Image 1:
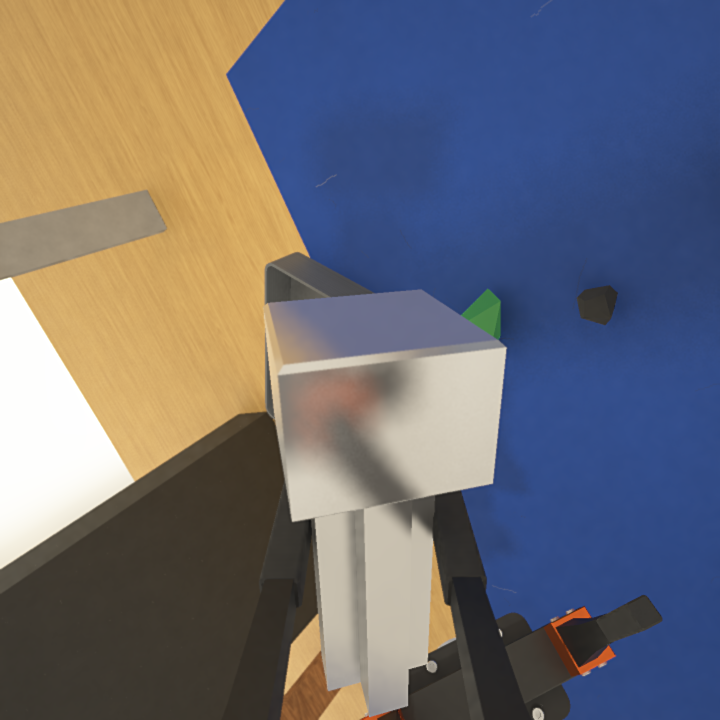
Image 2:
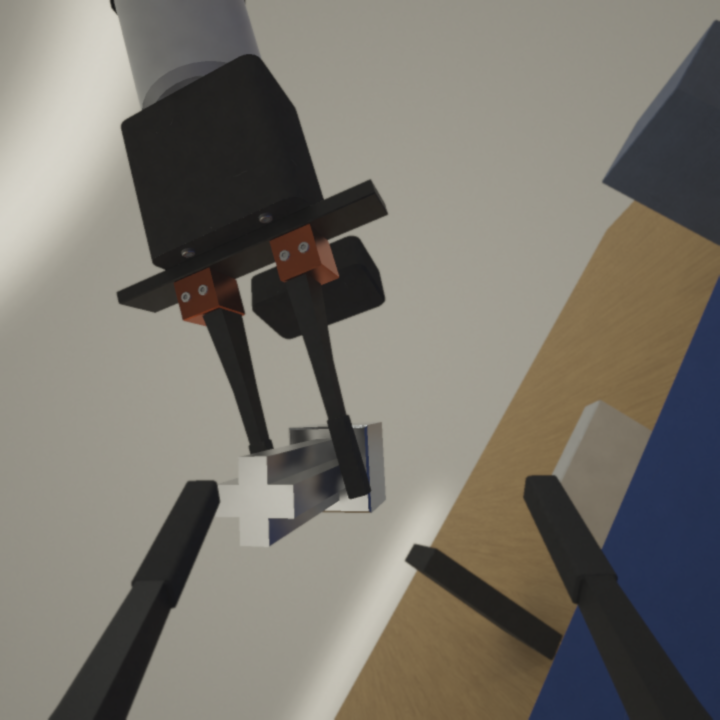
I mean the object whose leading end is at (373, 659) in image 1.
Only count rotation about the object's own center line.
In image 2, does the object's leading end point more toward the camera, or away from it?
Toward
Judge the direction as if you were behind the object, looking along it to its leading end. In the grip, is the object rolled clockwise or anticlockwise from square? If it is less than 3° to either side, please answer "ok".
Anticlockwise
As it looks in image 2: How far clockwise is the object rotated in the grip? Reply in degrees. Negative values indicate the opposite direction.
15
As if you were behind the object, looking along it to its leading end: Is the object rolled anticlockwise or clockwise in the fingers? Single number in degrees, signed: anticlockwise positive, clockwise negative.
15
